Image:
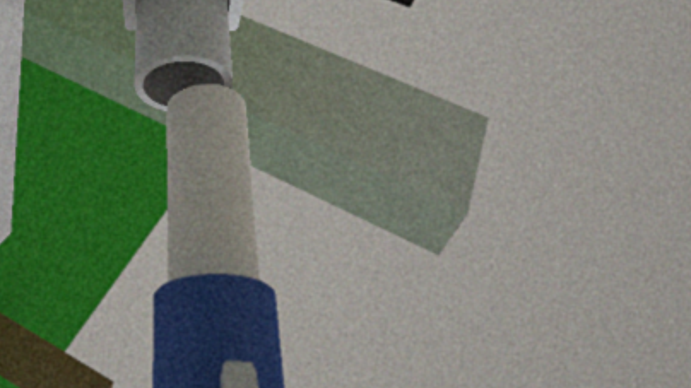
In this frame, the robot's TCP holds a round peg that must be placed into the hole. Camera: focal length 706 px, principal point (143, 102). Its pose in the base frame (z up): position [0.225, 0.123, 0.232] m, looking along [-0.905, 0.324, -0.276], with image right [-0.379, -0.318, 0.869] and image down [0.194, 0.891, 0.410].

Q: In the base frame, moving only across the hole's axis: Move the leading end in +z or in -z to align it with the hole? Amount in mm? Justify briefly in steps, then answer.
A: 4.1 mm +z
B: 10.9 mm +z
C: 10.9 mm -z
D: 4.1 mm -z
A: Move right ≈ -4.4 mm, along [-0.32, -0.37, 0.87]
Move away from the camera ≈ -3.8 mm, along [-0.67, 0.74, 0.07]
z: -4.4 × 0.87 + -3.8 × 0.07 = -4.1 mm
=> D

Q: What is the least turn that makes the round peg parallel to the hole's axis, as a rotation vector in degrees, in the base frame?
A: [0, 0, 0]

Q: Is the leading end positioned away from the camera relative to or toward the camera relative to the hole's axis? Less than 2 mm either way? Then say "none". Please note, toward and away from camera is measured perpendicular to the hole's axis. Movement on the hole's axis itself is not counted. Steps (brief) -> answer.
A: Leading end at (205, 102), hole at (183, 85)
Gap along the axis ≈ 1.6 mm
Pushed straight in, it lands at (205, 96)
Its miss has a component of 10.9 px away from the camera
Scale that way ≈ 2.84 px/mm
Offset = 10.9 / 2.84 = 3.8 mm
=> Away

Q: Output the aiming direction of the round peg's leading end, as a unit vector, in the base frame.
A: [-0.67, -0.56, -0.48]

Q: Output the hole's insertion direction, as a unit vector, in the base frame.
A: [-0.67, -0.56, -0.48]

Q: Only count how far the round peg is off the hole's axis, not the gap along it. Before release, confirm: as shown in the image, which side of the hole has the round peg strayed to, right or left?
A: Right

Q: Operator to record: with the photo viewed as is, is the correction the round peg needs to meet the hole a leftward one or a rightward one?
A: Leftward
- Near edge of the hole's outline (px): (182, 61)
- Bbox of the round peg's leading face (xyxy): [173, 83, 238, 120]
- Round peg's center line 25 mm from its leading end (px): (210, 216)
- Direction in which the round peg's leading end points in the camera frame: [0.01, -0.83, 0.56]
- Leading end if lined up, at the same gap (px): (183, 92)
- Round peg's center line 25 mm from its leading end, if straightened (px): (210, 216)
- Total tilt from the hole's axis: 0°
